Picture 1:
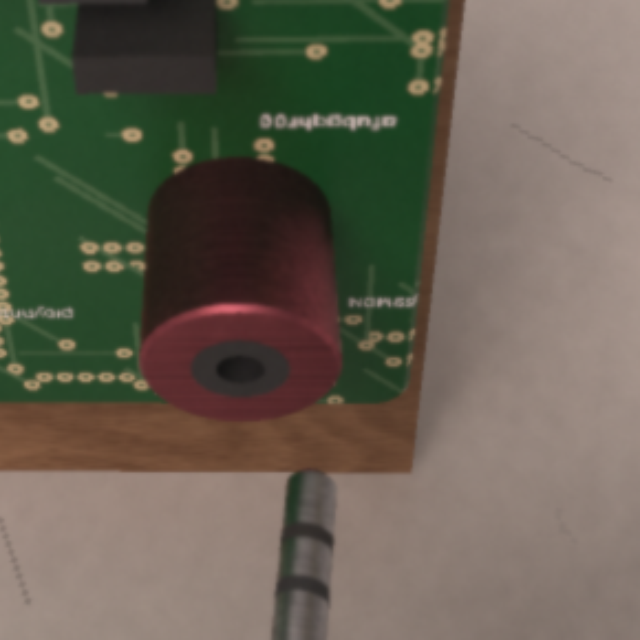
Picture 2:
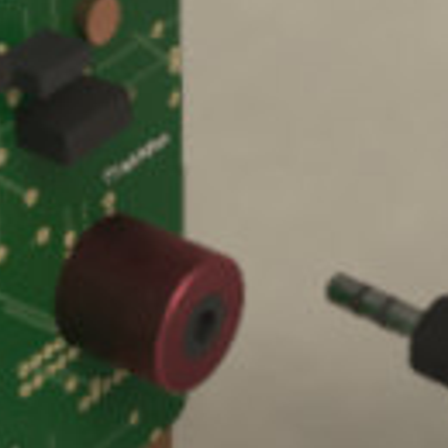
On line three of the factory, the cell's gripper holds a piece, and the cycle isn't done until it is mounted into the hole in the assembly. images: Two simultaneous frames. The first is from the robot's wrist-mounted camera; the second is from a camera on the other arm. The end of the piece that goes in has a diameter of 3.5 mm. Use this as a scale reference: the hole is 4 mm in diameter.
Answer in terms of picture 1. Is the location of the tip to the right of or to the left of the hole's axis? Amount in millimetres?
Right, 5.1 mm

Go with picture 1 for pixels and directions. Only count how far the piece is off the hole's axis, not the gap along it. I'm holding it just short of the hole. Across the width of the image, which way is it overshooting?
To the right.

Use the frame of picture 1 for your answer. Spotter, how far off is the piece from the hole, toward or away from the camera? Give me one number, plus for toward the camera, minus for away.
+8.1 mm

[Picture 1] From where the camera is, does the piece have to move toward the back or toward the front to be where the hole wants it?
back

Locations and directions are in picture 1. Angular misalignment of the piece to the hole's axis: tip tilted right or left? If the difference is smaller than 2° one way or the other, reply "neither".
Right
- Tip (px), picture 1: [312, 478]
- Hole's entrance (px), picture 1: [240, 369]
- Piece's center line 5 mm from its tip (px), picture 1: [306, 548]
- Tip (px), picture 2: [332, 285]
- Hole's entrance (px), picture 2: [203, 326]
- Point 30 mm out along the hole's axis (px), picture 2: [434, 426]
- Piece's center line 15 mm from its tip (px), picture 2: [443, 337]
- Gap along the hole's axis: 13.5 mm
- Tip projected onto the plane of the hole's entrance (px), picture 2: [230, 244]
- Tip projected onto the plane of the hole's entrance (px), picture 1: [303, 308]

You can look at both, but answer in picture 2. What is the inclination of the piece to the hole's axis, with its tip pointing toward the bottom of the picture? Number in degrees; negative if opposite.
-3

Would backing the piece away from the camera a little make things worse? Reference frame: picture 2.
No

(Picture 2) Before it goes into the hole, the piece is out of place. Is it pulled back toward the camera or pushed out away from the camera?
Pulled back

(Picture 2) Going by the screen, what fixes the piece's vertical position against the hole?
Bring it lower

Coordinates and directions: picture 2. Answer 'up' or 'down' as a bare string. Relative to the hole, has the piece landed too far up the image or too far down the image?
up
